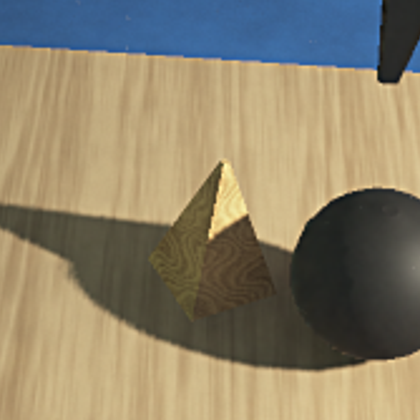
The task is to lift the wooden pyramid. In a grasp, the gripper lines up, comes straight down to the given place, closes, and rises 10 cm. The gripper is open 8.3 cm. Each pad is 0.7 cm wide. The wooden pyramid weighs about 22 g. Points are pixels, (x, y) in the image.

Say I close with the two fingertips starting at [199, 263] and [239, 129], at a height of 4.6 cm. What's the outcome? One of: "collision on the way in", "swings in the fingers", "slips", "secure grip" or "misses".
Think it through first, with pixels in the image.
Way in: clear.
The fingers overlap it by 1.7 cm from their tips.
Width at the pads: 1.7 cm
Once gripped, the pads press on it about 25° from head-on.
Weight: about 22 g
Center of mass: [215, 246], 0.0 cm horizontally from the middle of where it's gripped
The pads can hold that.
Answer: secure grip
